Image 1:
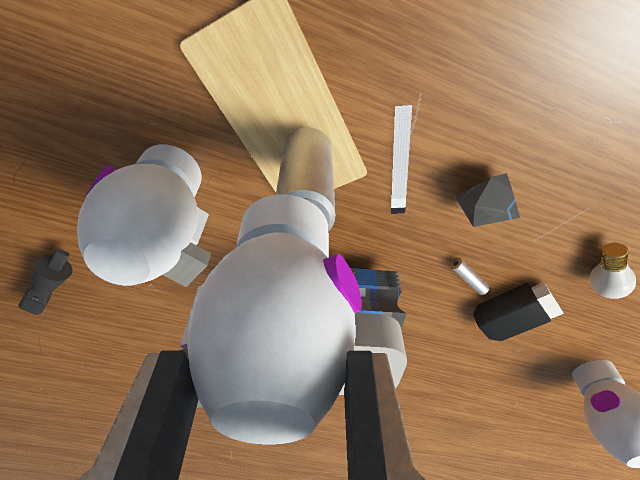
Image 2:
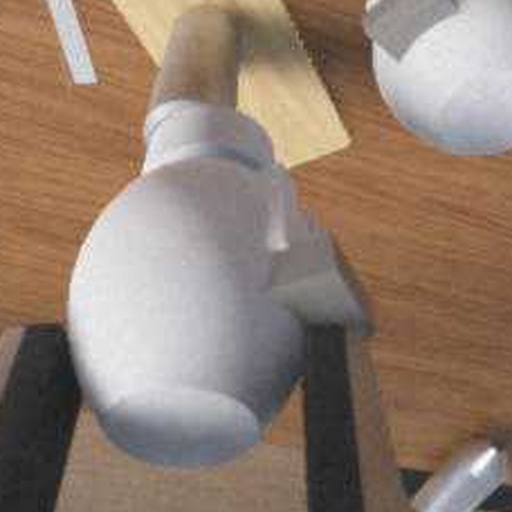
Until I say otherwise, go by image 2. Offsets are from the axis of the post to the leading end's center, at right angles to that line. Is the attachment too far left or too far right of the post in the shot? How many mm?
Right, 6.3 mm
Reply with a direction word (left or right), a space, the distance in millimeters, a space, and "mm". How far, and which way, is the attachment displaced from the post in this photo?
right 6.3 mm
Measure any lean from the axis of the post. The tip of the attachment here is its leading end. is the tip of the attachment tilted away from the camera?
yes
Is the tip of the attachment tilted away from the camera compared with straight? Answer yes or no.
yes
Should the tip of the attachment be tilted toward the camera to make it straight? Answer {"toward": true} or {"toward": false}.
{"toward": true}
